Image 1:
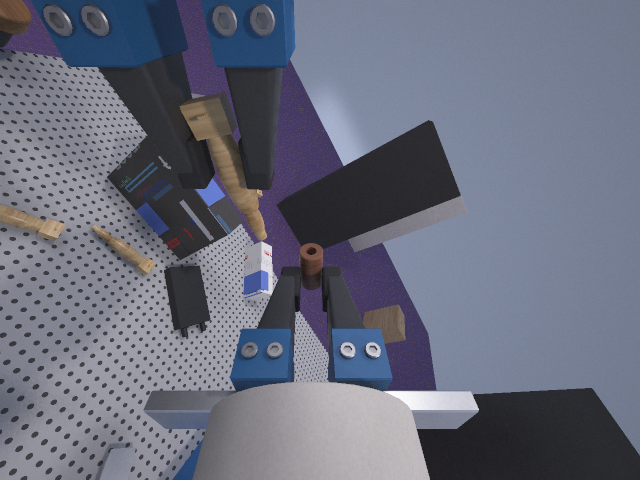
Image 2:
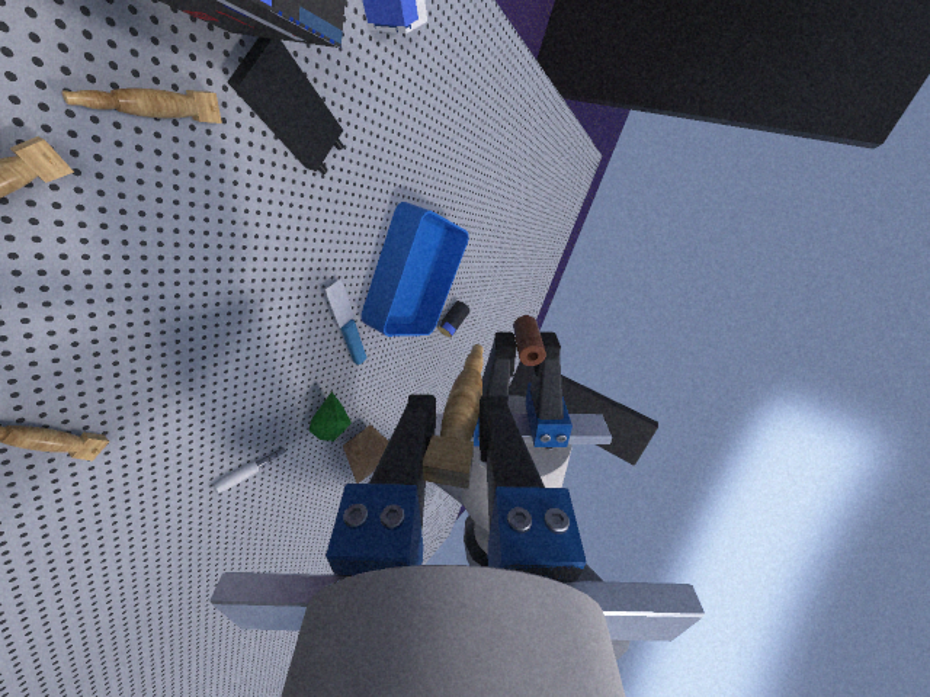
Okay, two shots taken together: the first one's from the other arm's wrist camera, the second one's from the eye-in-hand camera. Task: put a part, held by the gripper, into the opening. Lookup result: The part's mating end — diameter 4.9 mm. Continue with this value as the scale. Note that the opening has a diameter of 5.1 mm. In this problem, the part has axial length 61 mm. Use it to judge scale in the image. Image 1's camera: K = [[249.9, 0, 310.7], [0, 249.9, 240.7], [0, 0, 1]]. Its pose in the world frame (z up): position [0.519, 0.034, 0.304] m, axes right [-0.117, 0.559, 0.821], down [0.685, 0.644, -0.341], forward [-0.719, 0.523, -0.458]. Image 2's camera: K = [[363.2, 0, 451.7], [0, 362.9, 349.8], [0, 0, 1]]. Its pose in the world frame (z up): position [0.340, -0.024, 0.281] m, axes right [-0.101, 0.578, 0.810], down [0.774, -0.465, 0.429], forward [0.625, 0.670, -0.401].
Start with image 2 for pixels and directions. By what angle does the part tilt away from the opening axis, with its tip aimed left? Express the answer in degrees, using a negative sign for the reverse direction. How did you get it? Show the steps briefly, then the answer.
Tip at (477, 348)
50 mm back along its center line: (453, 445)
If it were straight, that would be at (482, 449)
The difference has a component of 28.6 px left
At about 3.21 px/mm, that's 28.6 / 3.21 = 8.9 mm
Its back end leans asin(8.9 / 50) = 10° that way, so its tip points right
So: -10

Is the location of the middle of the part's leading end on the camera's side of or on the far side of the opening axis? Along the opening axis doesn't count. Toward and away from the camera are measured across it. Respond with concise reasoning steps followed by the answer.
Image 2: tip at (477, 348), opening at (532, 356)
Image 1: tip at (262, 237), opening at (311, 250)
Let g be the gap along the axis, d the offset away from image 2's camera, and s the offset to the right in image 2
s ≈ -22.2 mm
In image 2 it looks -8.1 mm out along the axis: 0.66 g + 0.75 d + 0.08 s = -8.1
In image 1 it looks 6.7 mm out along the axis: 0.7 g - 0.7 d + 0.13 s = 6.7
Solving: g = 2.8 mm, d = -10.9 mm
So: camera's side

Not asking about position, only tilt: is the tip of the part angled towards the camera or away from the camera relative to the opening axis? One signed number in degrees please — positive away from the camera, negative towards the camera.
+3
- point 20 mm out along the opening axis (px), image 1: (311, 217)
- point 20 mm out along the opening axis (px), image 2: (540, 389)
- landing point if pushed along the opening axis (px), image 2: (477, 344)
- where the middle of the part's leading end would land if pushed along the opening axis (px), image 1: (262, 241)
